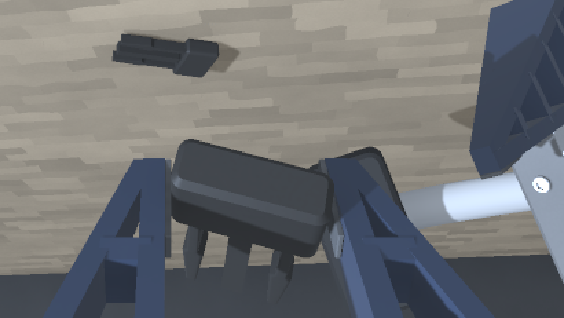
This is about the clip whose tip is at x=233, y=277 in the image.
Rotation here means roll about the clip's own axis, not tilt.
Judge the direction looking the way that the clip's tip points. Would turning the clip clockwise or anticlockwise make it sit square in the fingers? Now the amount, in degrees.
16 deg anticlockwise
